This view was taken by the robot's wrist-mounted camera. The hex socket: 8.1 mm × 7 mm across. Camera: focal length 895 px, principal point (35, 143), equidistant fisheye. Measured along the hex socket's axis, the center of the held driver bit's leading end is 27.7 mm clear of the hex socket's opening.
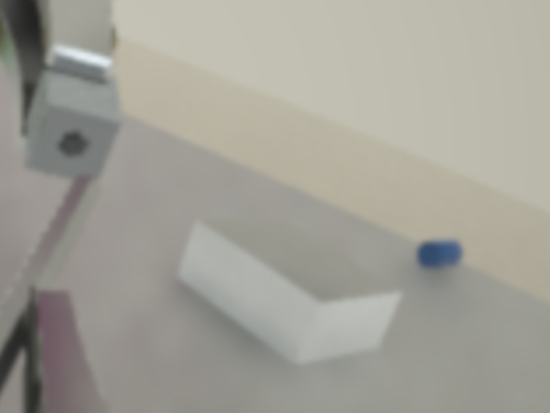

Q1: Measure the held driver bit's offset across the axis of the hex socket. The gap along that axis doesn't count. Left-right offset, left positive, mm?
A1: -2.4 mm
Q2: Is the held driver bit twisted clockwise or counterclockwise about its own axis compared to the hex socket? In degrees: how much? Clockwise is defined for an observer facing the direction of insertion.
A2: Hard to tell from this view: probably between 25° clockwise and 8° counterclockwise. I'd look again from closer, or from another side.
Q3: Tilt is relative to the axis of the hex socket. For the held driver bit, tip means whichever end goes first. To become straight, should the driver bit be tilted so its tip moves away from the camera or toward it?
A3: It should be tilted so its tip moves toward the camera.
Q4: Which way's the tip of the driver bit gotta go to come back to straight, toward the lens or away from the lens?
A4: Toward
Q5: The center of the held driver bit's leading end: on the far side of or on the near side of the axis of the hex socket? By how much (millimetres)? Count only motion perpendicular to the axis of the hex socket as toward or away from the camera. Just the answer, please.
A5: near side, 6.5 mm
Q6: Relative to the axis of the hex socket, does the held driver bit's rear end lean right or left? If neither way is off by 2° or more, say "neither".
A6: left
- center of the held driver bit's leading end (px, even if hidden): (86, 187)
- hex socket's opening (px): (73, 145)
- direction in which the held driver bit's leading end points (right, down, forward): [0.26, -0.35, 0.90]
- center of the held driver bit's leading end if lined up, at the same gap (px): (76, 212)
